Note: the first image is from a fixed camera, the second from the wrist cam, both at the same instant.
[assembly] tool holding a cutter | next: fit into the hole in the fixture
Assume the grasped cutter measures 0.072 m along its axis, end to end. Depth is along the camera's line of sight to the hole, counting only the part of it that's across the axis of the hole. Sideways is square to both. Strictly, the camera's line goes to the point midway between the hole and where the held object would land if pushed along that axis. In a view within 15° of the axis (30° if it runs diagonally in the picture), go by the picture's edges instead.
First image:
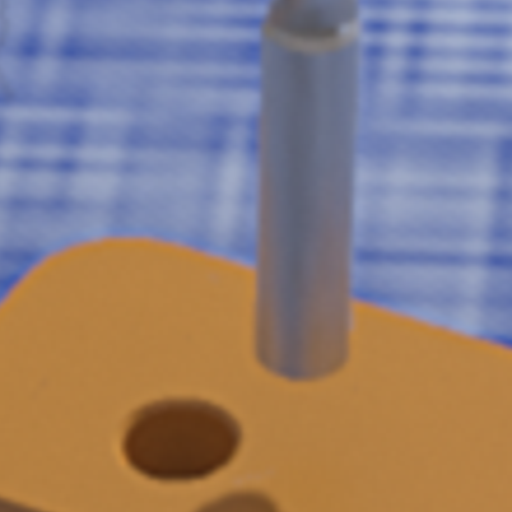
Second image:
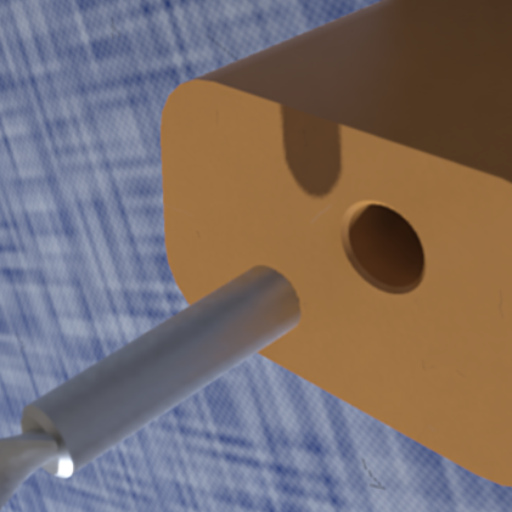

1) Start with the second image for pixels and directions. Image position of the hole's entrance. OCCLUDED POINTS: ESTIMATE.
(381, 247)
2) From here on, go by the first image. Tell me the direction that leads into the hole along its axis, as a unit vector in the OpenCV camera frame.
[0.08, 0.83, 0.56]
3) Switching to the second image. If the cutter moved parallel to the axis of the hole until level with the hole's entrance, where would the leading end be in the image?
(318, 270)
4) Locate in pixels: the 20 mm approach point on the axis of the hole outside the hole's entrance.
(249, 326)
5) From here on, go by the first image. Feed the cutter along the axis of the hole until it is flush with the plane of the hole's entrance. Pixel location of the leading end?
(304, 422)
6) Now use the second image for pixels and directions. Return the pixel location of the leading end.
(278, 294)
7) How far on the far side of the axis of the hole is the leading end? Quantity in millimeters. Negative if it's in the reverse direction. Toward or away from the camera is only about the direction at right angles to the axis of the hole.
10
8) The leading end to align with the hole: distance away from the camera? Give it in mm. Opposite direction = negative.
-10
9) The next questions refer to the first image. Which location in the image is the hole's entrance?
(178, 439)
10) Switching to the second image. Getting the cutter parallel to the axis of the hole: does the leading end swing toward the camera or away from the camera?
away
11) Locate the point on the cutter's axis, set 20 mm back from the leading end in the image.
(139, 382)
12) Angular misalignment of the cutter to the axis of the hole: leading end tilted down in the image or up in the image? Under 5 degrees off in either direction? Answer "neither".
neither
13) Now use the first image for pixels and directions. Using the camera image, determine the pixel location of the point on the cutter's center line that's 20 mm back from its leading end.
(307, 151)
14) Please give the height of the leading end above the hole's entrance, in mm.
7
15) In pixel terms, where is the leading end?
(301, 358)
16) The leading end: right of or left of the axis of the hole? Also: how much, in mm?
10 mm right
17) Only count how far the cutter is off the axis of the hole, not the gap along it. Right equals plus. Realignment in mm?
-10 mm
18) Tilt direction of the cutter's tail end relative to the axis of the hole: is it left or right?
right
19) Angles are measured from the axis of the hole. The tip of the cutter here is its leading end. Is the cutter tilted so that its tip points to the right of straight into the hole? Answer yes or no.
no
